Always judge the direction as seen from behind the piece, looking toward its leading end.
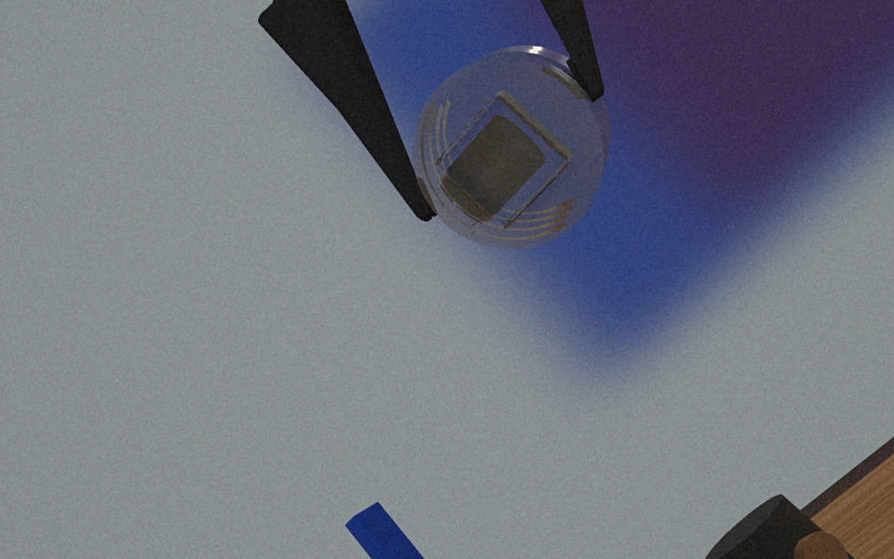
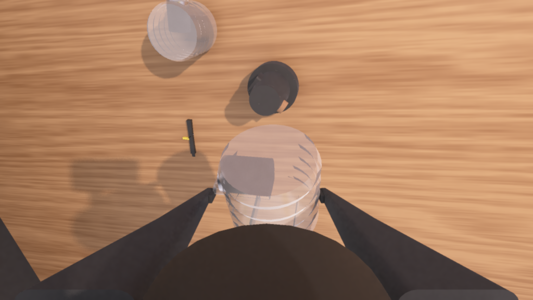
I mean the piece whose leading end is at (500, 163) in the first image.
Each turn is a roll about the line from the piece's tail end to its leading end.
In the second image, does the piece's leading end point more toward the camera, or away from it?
Away
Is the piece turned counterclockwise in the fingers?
No
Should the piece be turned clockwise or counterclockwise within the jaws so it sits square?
Counterclockwise
